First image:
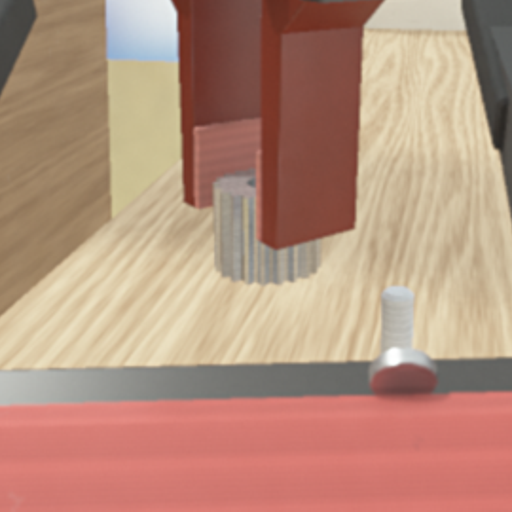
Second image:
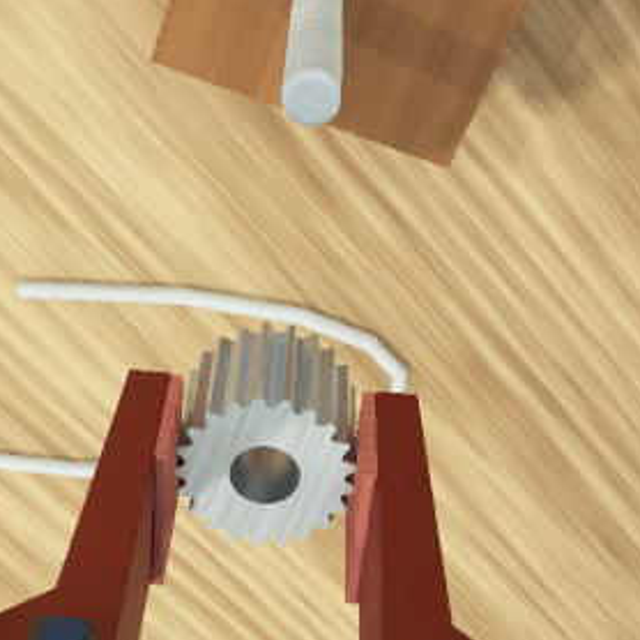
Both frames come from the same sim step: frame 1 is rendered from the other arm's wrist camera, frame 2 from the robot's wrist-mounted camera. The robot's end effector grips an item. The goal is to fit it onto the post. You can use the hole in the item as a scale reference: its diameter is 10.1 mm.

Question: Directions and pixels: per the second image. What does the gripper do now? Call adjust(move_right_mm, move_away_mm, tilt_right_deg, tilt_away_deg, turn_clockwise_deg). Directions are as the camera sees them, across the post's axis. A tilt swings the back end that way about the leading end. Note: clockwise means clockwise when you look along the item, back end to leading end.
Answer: adjust(2.3, -41.2, 0, 0, 0)
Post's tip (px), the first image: (397, 290)
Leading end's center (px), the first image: (268, 264)
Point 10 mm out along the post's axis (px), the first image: (398, 255)
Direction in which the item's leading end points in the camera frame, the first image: [-0.01, 0.99, 0.16]
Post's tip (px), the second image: (310, 101)
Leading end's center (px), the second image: (271, 396)
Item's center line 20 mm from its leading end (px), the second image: (264, 472)
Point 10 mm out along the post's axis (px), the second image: (309, 126)
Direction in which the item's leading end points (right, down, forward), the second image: [0.09, -0.56, 0.82]
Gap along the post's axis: 17 mm
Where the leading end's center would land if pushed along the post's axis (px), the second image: (276, 341)
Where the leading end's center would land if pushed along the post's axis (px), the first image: (268, 329)
